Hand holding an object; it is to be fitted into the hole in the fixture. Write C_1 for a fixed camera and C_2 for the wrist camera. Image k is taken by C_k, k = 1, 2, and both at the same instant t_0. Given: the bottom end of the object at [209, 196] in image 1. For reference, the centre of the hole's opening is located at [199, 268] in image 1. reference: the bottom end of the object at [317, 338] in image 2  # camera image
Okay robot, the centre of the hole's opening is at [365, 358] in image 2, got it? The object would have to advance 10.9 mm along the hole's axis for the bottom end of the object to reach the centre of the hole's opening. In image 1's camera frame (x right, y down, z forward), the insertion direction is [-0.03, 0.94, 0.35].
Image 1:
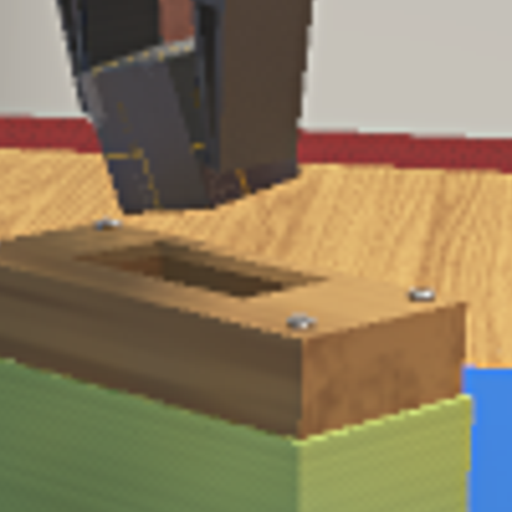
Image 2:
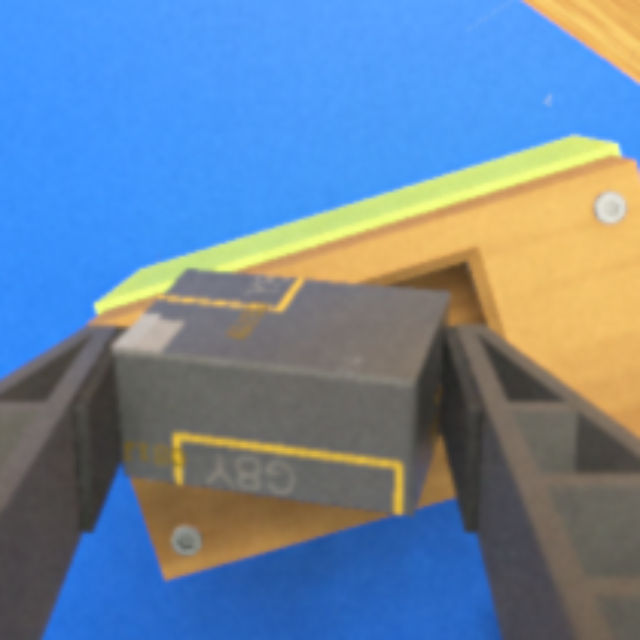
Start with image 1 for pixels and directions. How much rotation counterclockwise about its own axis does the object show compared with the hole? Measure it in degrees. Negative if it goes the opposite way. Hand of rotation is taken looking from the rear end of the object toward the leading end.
-19
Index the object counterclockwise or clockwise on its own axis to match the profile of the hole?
counterclockwise
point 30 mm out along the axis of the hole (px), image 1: [203, 93]
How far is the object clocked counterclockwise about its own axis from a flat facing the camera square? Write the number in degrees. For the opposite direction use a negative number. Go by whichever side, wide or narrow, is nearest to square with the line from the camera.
25
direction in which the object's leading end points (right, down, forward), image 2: [0.25, -0.35, 0.90]
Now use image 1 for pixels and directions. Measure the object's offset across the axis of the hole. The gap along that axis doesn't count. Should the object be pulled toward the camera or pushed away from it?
pulled
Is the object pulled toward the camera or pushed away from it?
pushed
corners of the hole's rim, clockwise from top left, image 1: [85, 258], [160, 243], [317, 279], [242, 295]
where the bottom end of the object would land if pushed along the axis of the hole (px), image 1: [208, 258]
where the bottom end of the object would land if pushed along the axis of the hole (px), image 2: [320, 322]
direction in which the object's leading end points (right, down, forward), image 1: [0.29, 0.92, 0.27]
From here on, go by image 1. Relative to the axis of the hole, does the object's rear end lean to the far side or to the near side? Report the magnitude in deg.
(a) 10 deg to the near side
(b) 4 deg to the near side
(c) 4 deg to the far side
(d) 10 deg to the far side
c
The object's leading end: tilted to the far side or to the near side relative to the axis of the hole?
near side
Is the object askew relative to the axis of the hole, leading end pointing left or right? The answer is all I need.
right
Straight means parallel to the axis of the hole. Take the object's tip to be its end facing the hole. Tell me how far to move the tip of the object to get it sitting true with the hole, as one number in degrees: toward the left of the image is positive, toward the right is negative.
18°
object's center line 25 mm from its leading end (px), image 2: [263, 428]
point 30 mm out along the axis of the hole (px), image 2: [364, 414]
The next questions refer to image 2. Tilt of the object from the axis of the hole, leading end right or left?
right
